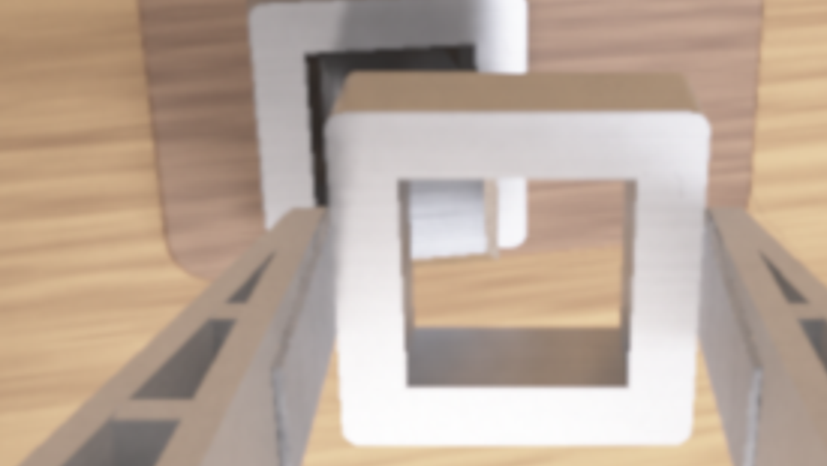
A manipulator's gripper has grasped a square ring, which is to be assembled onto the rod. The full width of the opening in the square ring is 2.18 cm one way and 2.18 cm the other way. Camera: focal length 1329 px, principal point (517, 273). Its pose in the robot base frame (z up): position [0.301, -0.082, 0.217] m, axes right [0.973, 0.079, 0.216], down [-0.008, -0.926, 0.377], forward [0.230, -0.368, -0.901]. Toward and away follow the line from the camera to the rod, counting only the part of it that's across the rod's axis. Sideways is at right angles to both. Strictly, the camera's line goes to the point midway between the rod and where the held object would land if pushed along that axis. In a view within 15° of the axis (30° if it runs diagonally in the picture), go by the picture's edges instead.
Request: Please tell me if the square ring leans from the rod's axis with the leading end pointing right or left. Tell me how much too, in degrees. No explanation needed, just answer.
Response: Right, 12°
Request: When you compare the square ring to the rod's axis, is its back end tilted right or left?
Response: Left
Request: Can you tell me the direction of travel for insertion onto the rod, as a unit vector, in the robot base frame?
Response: [0.00, 0.00, -1.00]
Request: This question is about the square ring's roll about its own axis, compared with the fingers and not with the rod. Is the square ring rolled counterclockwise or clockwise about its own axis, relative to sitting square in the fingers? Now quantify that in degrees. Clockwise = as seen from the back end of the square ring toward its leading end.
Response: 0°
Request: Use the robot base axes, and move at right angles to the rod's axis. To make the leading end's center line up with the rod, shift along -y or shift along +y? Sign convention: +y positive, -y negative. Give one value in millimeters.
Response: -1
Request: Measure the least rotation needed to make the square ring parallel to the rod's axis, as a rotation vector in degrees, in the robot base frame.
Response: [-3, 12, 0]
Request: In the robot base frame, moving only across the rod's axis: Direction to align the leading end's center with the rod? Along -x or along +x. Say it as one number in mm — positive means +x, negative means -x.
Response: -7
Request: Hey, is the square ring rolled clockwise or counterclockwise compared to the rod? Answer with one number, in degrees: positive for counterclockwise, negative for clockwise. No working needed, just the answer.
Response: 0
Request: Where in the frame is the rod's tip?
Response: (429, 204)
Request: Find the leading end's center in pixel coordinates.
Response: (517, 232)
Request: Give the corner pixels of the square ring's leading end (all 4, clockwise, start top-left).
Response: (342, 71), (692, 71), (674, 377), (359, 377)
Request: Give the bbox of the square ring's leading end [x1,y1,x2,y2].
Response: [342, 71, 692, 377]
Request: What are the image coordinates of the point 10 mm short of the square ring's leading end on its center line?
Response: (517, 272)
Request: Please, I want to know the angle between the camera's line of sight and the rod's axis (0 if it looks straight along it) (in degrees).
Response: 21°
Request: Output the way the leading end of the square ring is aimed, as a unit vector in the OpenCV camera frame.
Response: [0.00, -0.42, 0.91]
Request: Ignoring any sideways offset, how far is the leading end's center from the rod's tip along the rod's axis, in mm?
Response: 11 mm
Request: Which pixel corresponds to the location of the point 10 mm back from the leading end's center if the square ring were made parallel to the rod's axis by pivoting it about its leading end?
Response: (539, 268)
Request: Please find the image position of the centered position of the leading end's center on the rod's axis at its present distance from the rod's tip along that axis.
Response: (445, 238)
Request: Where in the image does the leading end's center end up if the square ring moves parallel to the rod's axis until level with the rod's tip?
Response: (496, 198)
